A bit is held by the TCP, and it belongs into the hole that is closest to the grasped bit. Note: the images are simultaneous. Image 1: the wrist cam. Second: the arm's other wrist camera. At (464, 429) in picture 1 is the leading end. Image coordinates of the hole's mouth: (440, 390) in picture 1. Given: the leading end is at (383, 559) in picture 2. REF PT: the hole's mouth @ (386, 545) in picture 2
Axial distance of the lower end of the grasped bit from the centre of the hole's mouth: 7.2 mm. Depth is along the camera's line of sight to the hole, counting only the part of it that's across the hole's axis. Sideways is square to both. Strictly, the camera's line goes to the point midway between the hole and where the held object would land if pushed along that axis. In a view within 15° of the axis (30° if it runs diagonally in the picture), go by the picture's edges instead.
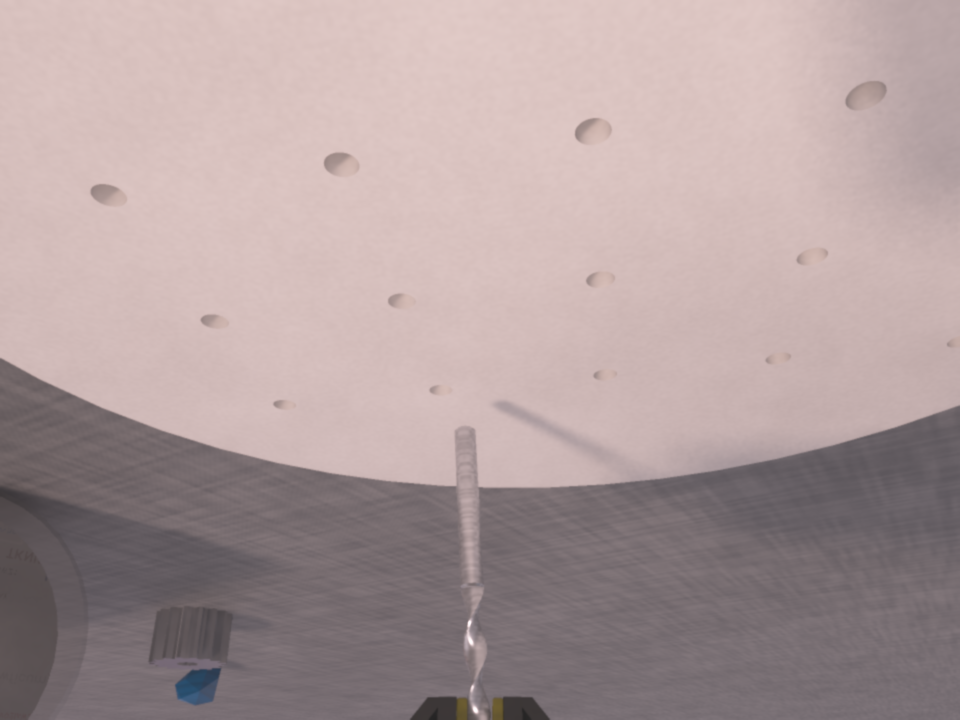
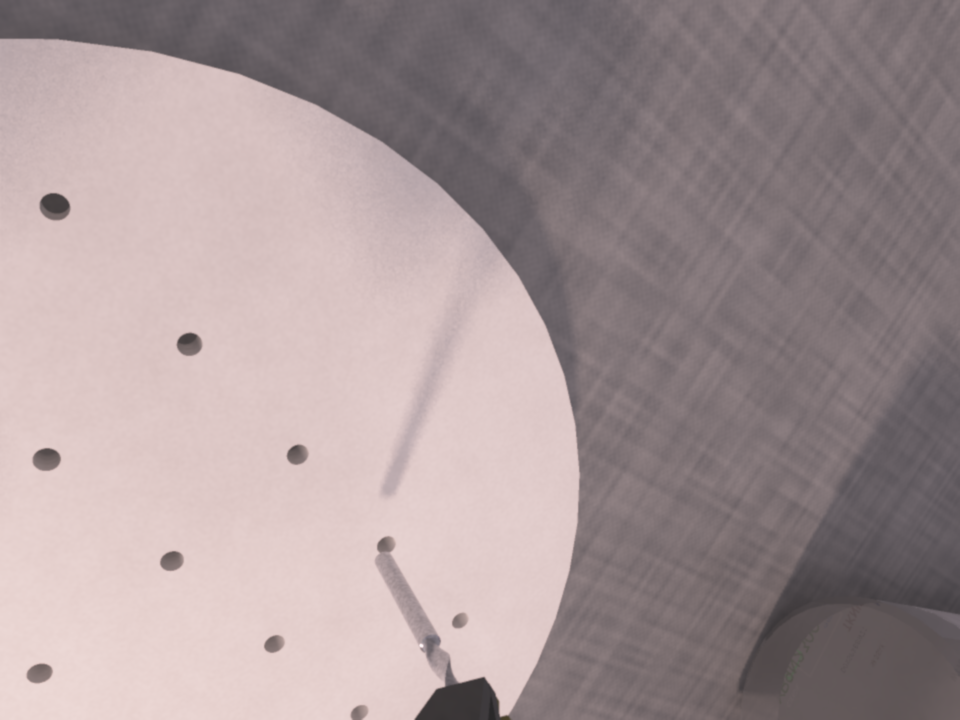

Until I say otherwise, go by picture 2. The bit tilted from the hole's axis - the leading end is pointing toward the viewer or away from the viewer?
away
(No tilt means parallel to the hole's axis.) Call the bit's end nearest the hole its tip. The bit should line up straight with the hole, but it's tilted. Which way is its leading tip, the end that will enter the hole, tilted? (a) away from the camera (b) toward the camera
a
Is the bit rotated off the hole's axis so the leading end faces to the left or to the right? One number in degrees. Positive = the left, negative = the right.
-1
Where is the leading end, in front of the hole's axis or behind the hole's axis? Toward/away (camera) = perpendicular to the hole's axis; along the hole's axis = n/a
in front
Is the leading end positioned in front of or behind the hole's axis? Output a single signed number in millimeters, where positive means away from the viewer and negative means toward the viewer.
-3.5
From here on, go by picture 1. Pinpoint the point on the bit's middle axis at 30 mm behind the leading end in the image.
(475, 647)
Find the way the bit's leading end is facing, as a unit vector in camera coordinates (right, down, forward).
[-0.05, -0.86, 0.51]
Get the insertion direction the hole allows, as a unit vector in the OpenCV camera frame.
[-0.02, -0.87, 0.49]
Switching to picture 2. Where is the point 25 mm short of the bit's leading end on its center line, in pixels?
(437, 655)
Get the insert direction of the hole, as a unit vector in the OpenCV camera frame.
[-0.42, -0.32, 0.85]
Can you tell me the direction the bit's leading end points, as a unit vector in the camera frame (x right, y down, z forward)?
[-0.39, -0.30, 0.87]
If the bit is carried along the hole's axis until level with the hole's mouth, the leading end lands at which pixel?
(369, 536)
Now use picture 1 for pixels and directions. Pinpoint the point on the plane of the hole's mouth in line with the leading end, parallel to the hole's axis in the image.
(464, 384)
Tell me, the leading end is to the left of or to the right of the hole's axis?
right
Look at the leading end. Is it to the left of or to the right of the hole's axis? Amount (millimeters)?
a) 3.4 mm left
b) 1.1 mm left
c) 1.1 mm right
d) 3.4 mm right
d
